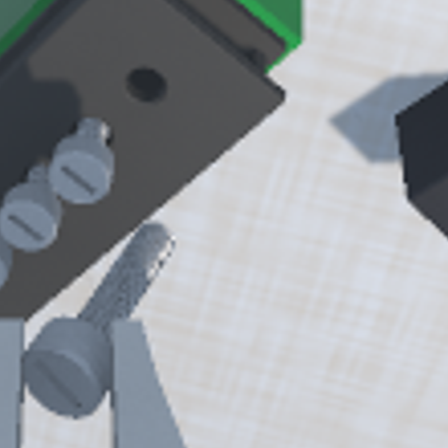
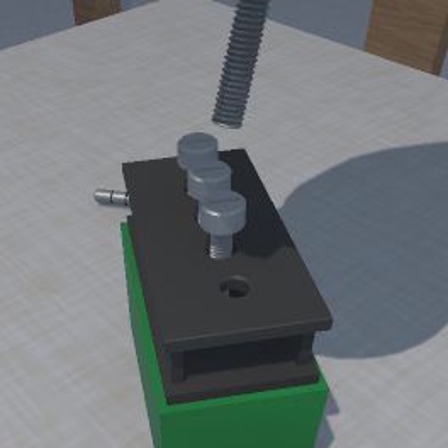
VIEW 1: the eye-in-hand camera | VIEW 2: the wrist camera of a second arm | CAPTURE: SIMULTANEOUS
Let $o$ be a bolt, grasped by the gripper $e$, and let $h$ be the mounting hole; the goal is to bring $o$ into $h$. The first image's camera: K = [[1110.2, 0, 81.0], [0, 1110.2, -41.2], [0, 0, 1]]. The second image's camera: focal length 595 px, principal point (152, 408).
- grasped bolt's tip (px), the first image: (156, 237)
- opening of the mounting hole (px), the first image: (144, 86)
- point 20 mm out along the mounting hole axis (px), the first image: (130, 149)
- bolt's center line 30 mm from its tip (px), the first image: (67, 370)
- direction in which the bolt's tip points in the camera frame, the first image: [0.43, -0.35, 0.83]
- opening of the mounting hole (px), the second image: (234, 286)
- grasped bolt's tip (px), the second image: (226, 124)
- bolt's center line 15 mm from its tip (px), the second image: (247, 30)
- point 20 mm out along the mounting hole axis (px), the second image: (240, 213)
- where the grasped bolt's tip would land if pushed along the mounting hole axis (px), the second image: (218, 301)
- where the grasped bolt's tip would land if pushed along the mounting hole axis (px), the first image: (182, 88)
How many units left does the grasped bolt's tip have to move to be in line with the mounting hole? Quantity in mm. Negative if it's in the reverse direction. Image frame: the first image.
7
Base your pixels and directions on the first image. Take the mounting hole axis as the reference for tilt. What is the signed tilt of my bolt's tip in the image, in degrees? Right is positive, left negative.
16°
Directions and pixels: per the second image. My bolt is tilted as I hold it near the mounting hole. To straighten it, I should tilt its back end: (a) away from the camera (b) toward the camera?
b
